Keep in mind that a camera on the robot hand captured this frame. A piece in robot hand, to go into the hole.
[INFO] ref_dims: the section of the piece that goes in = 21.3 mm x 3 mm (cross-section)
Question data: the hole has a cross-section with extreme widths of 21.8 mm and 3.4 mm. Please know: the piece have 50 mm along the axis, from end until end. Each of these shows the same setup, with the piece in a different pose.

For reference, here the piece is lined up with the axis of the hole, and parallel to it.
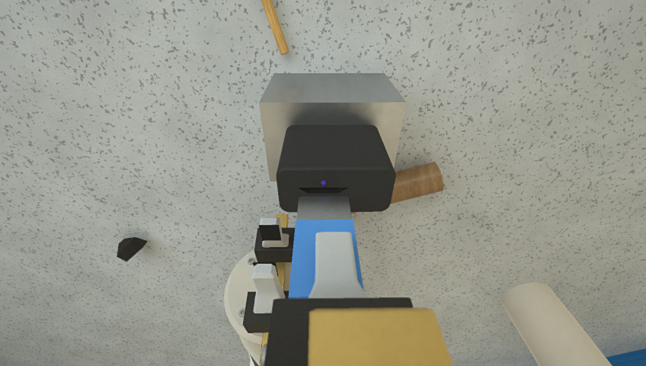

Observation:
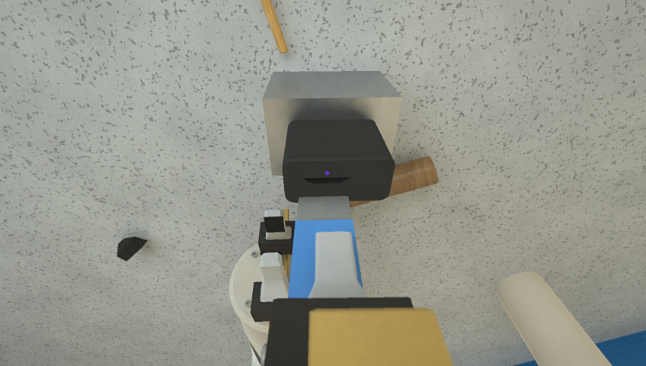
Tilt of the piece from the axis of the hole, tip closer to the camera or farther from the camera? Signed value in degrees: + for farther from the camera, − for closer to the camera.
0

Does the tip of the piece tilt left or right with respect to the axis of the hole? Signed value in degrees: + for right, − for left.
2

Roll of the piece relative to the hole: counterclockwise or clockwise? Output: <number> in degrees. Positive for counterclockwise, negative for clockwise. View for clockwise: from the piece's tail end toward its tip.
1

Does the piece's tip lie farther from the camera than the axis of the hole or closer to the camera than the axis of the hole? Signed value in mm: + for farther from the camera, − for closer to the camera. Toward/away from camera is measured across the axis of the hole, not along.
0

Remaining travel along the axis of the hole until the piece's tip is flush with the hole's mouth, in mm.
14 mm

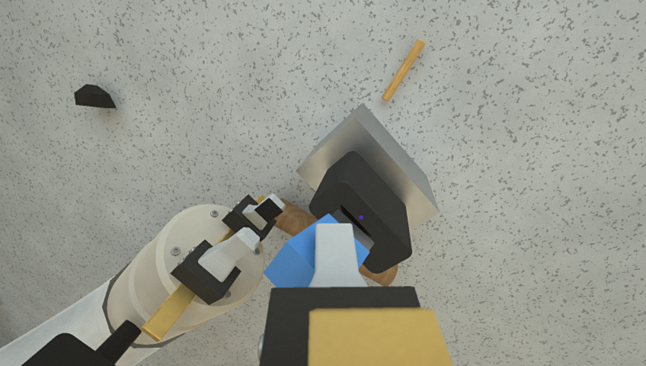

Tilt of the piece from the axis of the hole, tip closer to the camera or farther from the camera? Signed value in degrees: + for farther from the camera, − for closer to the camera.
11

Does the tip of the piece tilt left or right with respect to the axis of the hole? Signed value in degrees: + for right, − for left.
15

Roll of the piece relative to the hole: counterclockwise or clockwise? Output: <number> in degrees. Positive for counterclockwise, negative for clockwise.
13

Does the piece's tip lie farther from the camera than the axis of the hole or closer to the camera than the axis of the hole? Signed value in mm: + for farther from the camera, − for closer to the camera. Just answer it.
-2

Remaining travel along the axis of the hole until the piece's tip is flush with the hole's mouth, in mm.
8 mm

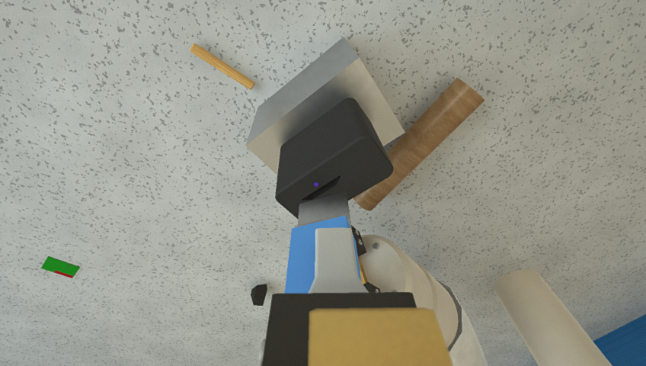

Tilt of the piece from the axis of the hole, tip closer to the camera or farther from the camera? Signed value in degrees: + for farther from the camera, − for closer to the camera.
1

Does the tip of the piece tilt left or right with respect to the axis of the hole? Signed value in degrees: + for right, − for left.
3

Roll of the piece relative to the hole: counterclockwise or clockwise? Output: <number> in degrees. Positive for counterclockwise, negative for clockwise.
-19

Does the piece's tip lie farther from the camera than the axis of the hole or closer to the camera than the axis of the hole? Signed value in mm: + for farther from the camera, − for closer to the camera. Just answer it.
0

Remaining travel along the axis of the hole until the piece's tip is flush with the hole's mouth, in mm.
7 mm

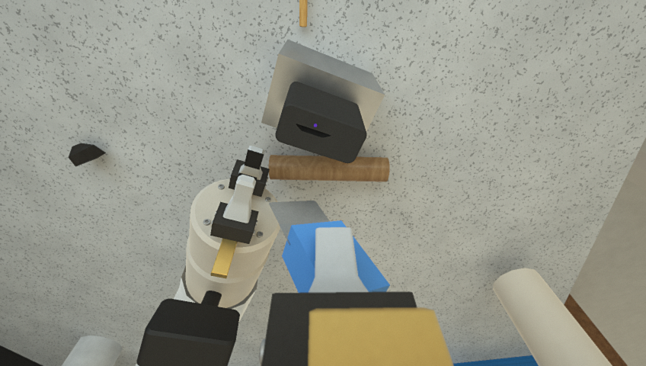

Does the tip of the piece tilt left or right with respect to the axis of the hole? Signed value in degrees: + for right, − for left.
-26

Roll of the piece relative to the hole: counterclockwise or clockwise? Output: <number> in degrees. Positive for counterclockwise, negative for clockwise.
2

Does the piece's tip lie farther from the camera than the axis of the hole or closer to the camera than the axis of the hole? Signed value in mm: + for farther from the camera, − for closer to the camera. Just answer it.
4

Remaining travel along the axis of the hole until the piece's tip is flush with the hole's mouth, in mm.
61 mm

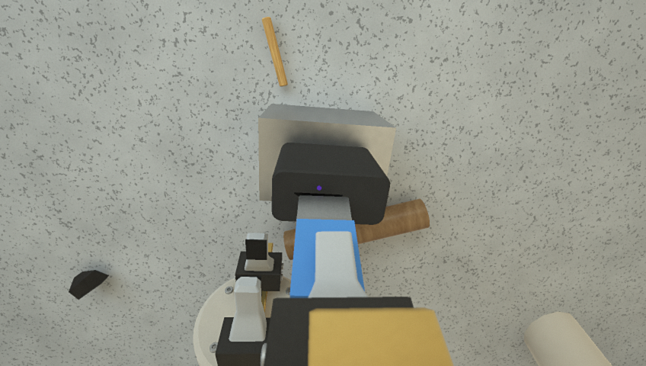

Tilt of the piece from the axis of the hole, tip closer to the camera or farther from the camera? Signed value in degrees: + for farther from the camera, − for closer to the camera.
-12

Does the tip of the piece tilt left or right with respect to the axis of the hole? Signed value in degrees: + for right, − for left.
3

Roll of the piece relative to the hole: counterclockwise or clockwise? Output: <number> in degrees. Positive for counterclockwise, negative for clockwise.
2

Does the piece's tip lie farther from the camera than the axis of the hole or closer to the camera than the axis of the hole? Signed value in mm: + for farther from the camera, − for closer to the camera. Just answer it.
-1

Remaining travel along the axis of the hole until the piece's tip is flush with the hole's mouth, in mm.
4 mm

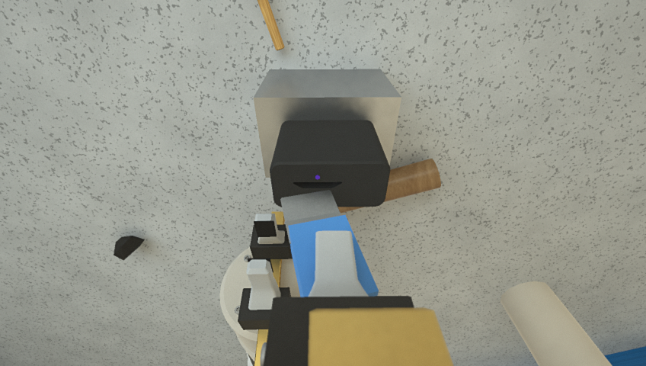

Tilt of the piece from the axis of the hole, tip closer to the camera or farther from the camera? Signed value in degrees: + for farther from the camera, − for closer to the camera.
-4

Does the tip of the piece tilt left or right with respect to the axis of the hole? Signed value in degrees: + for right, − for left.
-14

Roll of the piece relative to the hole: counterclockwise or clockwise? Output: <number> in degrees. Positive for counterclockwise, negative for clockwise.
0

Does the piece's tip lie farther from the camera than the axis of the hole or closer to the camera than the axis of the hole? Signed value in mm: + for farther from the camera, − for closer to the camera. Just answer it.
0

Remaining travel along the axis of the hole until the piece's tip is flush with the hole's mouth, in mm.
8 mm

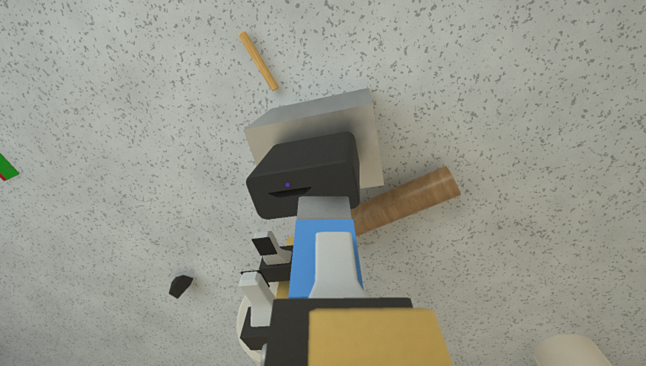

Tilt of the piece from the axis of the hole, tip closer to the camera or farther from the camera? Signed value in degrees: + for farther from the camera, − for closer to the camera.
-6

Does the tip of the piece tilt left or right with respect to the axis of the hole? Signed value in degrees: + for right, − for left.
-10

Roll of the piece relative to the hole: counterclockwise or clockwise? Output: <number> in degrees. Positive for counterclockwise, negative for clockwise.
-13

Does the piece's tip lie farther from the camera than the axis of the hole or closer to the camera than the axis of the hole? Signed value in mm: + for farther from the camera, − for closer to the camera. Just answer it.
-8

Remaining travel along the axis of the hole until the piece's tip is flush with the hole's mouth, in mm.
9 mm
